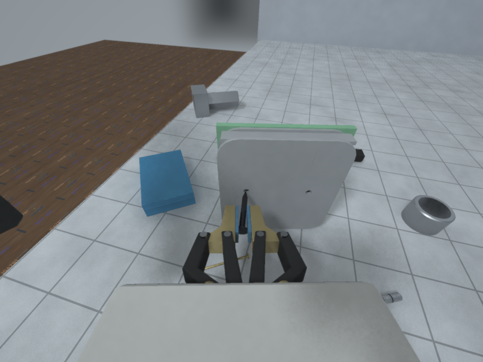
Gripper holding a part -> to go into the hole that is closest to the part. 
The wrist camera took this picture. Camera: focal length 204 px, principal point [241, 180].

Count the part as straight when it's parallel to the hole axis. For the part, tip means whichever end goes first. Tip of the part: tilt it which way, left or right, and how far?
5° to the left
